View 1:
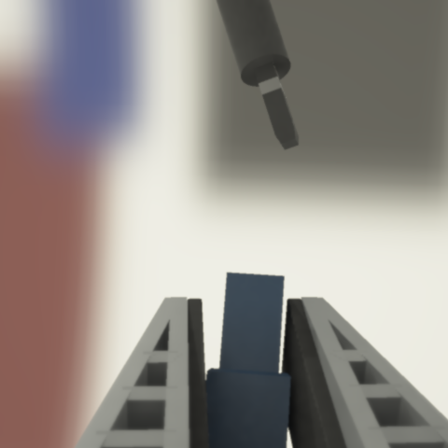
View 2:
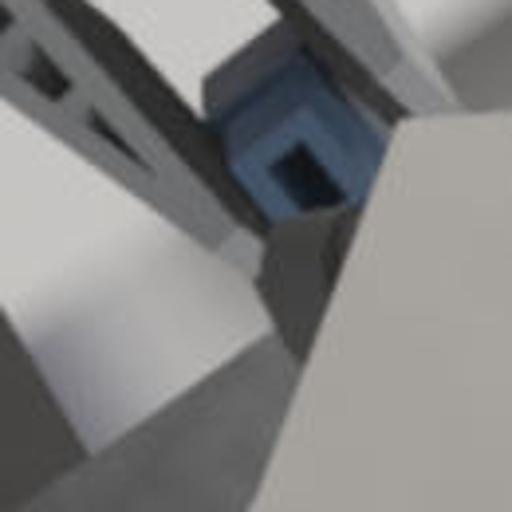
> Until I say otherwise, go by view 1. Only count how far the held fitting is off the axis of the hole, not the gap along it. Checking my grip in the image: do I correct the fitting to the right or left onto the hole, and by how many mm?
Left, 4 mm

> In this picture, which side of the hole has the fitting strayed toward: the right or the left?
It has strayed toward the right.

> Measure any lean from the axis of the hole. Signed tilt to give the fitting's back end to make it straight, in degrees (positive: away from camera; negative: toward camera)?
+7°

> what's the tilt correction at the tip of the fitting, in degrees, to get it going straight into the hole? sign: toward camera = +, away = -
+7°

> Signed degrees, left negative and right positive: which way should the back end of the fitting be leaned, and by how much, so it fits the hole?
+21°

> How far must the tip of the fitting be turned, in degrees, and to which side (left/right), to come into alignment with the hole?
21 degrees, left
